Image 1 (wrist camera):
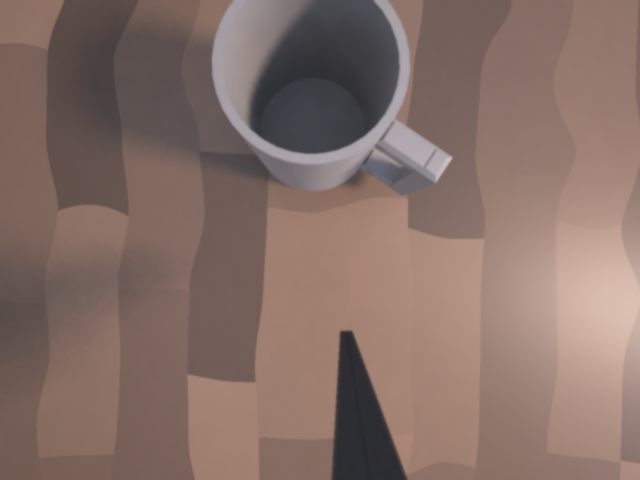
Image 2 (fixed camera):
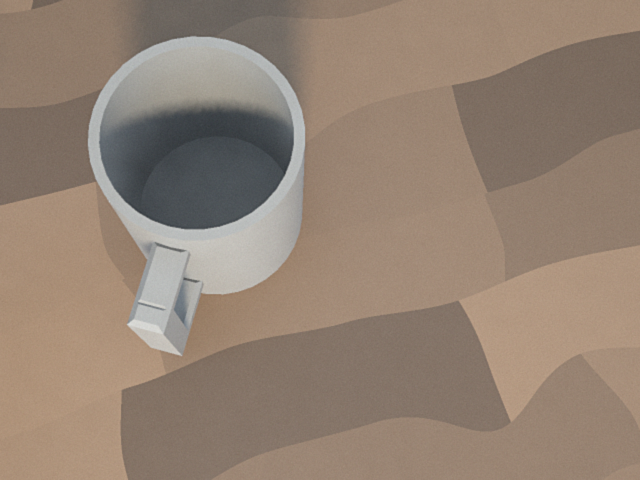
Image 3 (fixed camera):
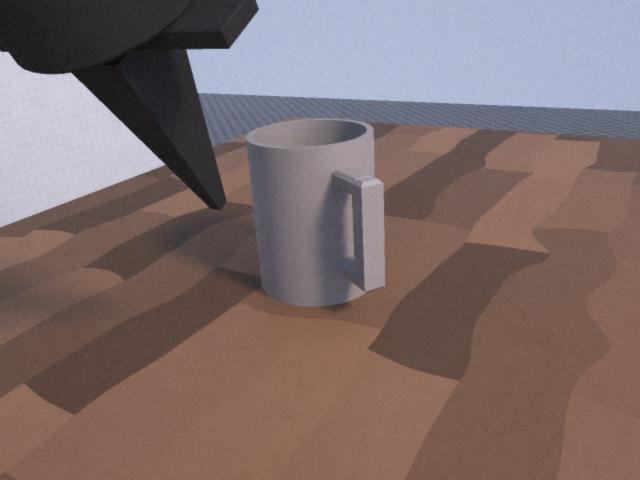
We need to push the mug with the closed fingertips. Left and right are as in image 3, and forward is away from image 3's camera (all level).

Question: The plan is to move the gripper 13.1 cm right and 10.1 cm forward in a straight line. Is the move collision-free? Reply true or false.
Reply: true
